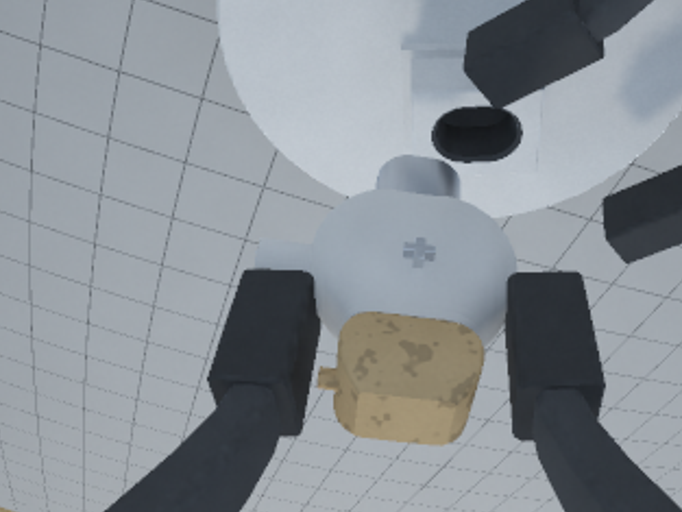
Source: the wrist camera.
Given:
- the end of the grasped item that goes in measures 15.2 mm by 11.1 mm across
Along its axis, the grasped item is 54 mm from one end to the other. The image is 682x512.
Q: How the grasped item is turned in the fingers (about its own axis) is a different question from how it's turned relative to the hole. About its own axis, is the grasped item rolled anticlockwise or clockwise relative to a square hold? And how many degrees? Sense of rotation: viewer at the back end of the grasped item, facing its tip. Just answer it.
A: 9° clockwise
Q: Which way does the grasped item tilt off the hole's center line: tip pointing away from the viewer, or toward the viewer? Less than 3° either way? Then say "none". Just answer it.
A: away
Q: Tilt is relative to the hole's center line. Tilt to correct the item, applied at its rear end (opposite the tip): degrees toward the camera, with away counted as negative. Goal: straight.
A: -8°
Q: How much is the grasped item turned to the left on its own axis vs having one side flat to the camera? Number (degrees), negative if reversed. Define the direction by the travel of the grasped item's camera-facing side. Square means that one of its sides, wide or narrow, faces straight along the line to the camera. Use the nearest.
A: -5
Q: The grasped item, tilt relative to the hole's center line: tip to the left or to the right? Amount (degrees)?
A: 2° right
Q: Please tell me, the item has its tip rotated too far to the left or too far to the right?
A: Too far to the right.
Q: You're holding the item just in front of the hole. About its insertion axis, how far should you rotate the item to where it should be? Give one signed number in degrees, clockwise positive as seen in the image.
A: -9°
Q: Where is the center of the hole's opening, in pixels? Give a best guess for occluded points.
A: (477, 135)
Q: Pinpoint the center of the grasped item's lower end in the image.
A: (419, 181)
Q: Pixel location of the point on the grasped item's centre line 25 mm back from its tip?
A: (412, 271)
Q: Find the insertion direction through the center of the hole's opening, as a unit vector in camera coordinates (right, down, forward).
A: [-0.05, -0.60, 0.80]
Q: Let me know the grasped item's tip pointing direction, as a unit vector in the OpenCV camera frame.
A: [-0.01, -0.49, 0.87]
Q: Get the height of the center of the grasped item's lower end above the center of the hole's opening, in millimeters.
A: 13
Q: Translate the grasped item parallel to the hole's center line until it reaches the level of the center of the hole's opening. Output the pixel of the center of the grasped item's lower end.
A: (418, 138)
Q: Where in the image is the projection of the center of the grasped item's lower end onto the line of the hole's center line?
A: (482, 177)
